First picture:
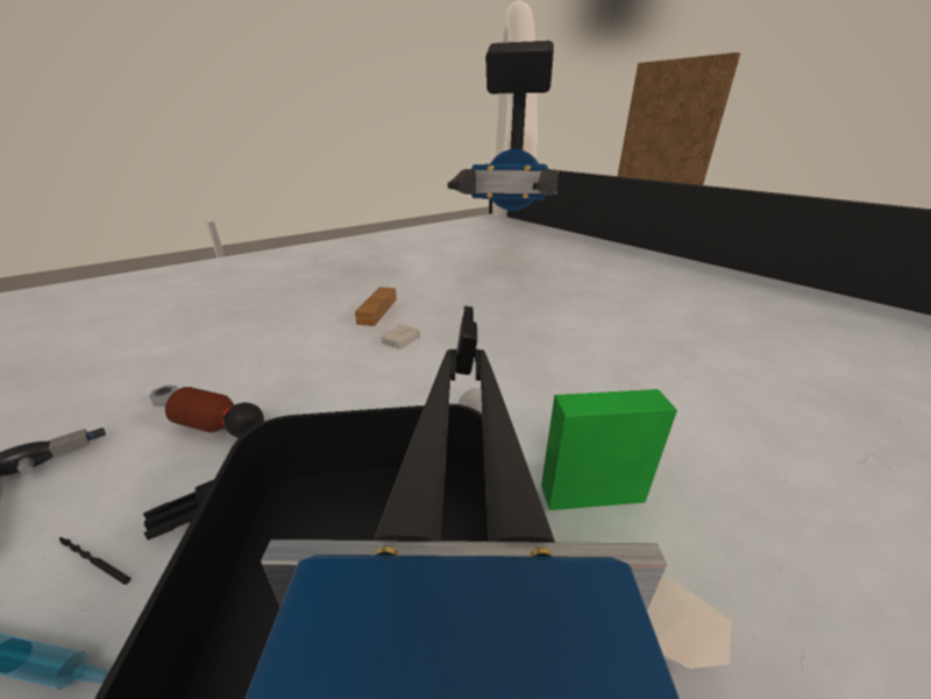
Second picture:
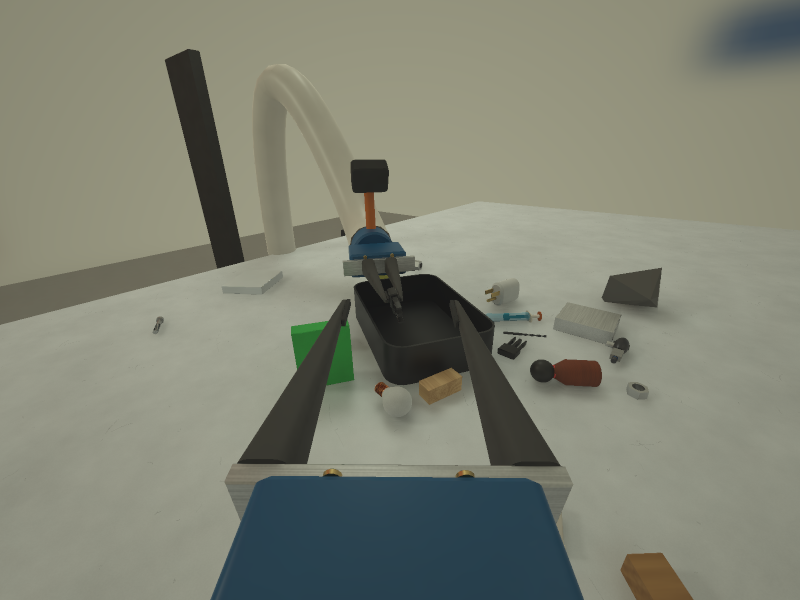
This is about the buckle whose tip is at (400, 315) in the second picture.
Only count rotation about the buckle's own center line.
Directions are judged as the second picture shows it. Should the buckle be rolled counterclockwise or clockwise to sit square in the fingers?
clockwise
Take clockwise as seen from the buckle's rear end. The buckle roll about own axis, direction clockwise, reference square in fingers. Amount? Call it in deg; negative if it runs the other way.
+9
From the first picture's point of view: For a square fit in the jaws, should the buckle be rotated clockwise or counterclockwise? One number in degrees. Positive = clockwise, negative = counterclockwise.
-9
